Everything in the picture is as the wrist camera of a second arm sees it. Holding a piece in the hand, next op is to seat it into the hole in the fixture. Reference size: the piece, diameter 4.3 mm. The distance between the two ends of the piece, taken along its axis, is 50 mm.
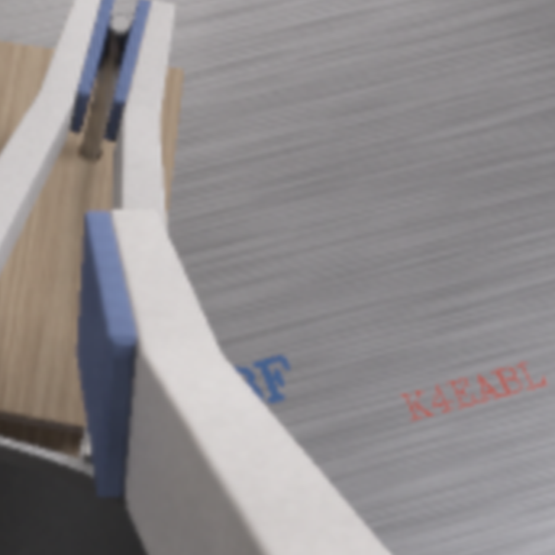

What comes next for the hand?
It's lined up and straight, so push it straight in.
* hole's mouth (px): [90, 152]
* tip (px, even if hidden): [90, 151]
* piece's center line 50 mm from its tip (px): [119, 24]
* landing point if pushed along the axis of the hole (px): [90, 151]
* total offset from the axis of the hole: 0.1 mm
